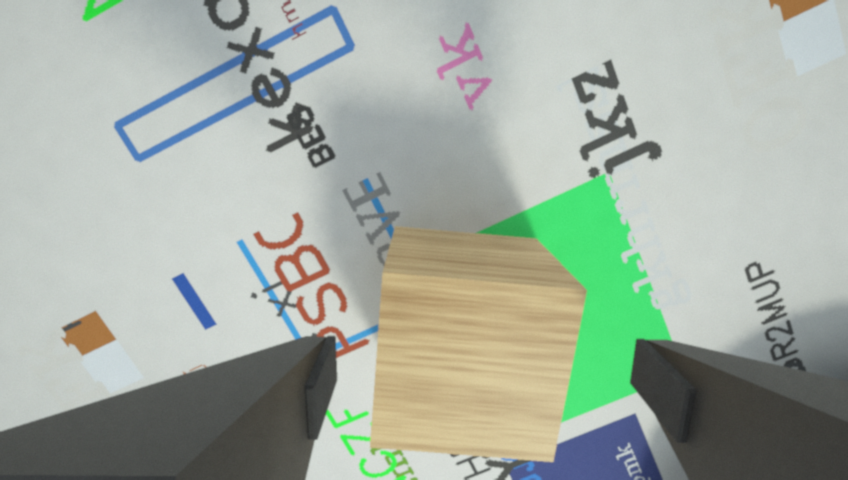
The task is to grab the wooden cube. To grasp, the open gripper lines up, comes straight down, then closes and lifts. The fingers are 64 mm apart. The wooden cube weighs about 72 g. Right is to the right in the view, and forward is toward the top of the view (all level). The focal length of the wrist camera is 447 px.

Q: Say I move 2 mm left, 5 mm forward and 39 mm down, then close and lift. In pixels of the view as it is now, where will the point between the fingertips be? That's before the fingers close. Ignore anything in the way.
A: (459, 276)

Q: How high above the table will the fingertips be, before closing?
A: 24 mm

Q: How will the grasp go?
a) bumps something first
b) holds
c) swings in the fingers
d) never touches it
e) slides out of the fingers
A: b
